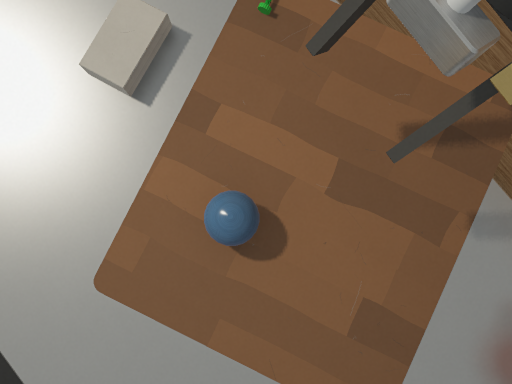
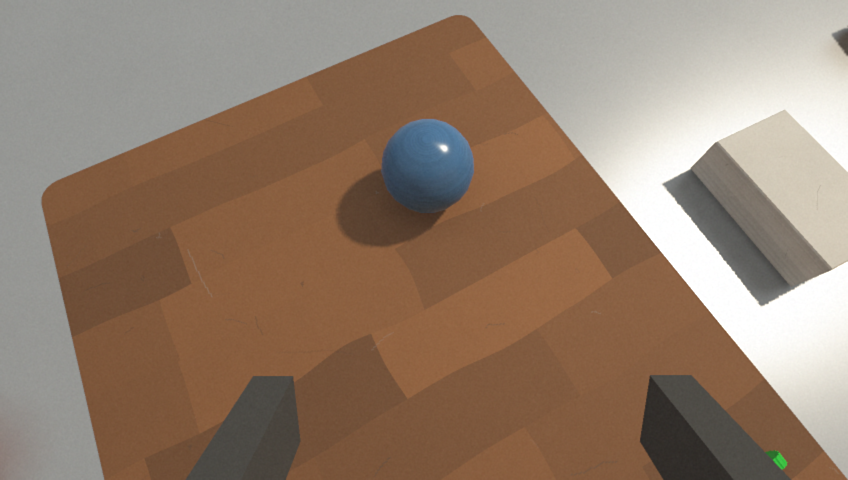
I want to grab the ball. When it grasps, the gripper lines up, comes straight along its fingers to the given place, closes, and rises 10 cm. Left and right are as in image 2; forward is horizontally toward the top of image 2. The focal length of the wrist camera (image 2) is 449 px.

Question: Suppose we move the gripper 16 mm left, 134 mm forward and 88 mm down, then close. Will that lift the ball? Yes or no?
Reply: Yes

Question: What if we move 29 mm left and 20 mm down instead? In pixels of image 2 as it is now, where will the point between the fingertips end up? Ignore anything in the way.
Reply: (374, 409)
